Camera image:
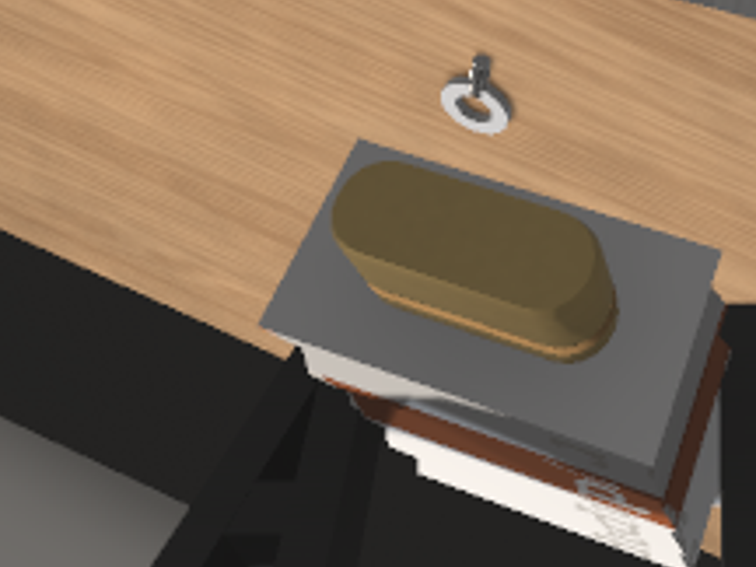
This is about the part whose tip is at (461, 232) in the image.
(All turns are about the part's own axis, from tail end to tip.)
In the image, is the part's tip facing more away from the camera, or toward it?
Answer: toward
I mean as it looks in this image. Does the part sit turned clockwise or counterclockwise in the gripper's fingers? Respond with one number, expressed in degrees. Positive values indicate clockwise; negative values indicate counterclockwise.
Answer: +19
